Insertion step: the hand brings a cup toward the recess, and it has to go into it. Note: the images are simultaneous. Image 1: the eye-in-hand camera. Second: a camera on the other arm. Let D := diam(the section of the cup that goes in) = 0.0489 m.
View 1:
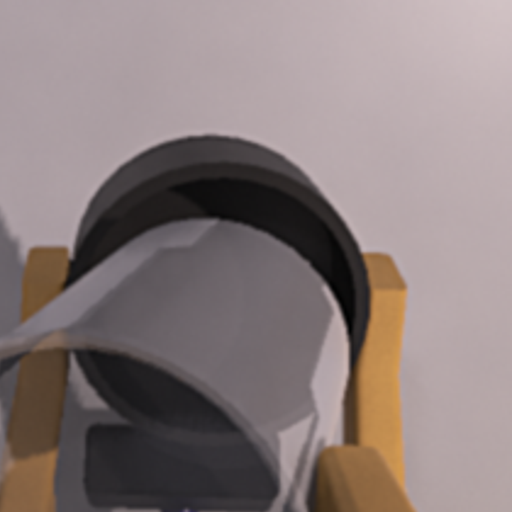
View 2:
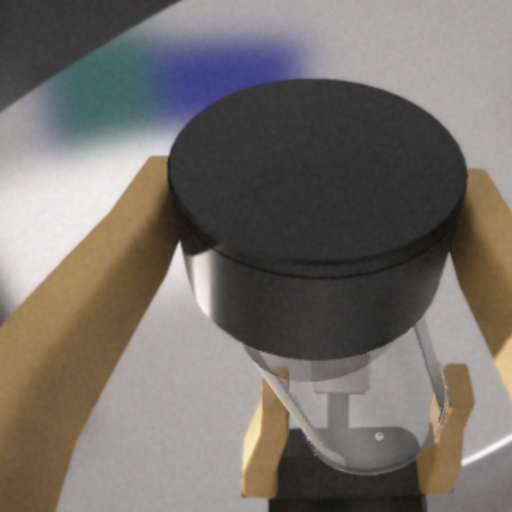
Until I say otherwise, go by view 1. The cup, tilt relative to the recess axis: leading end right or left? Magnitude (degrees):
18 degrees right
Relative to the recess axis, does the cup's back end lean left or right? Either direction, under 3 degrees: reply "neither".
left
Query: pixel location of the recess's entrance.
[219, 312]
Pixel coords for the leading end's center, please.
[212, 351]
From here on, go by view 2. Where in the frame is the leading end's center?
[323, 300]
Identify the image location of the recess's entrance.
[314, 250]
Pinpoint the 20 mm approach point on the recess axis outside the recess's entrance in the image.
[312, 301]
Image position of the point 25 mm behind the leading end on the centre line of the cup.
[347, 349]
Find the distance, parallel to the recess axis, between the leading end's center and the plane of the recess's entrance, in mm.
19.3 mm
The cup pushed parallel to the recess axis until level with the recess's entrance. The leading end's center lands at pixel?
[326, 251]
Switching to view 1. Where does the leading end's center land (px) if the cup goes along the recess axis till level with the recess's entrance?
[205, 312]
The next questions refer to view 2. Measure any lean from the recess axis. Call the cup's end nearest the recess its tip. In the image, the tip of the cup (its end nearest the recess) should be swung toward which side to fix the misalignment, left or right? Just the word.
right
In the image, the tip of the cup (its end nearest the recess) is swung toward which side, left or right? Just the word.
left
